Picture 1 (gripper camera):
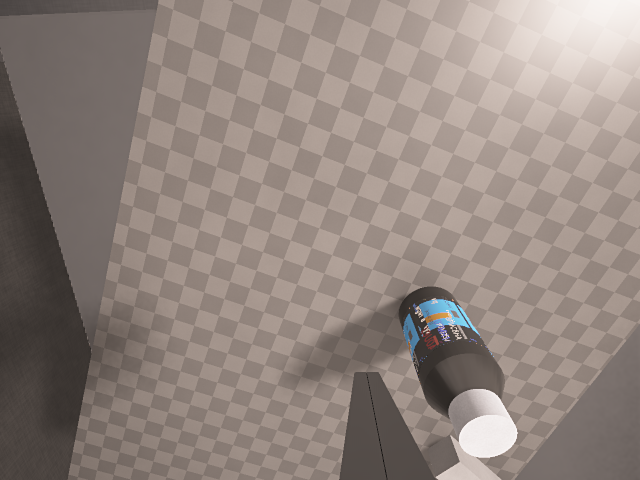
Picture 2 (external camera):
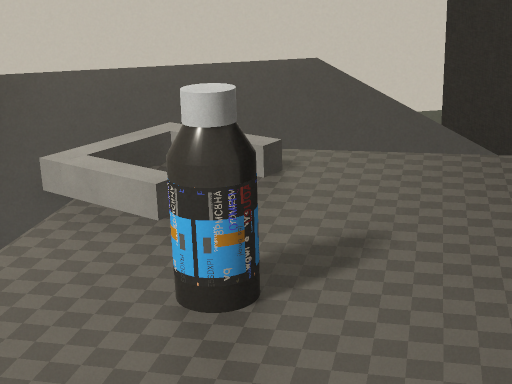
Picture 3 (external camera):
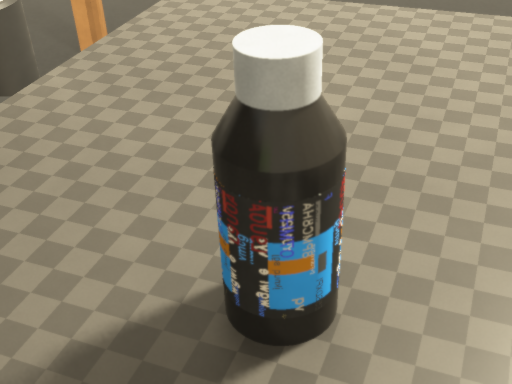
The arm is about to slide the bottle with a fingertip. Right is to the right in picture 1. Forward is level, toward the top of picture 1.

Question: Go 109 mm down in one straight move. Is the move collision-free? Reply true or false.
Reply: true
